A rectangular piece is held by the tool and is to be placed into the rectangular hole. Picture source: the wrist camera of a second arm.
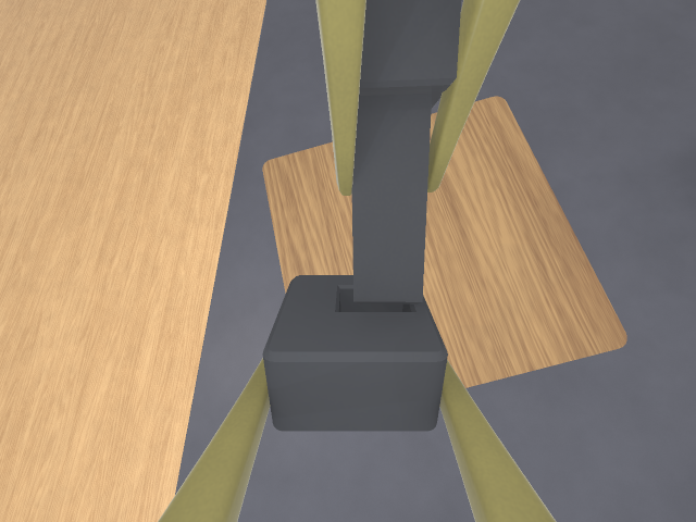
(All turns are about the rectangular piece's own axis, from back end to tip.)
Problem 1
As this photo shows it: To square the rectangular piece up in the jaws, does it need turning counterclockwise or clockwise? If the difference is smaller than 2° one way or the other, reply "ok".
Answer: Counterclockwise
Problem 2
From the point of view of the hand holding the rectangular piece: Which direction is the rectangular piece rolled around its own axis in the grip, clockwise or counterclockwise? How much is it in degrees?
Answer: Clockwise, 15.3°
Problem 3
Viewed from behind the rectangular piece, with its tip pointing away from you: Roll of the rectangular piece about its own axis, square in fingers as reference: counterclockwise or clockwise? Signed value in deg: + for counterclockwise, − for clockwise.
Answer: -15.3
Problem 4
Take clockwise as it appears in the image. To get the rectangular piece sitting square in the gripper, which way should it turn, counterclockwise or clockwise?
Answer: Counterclockwise
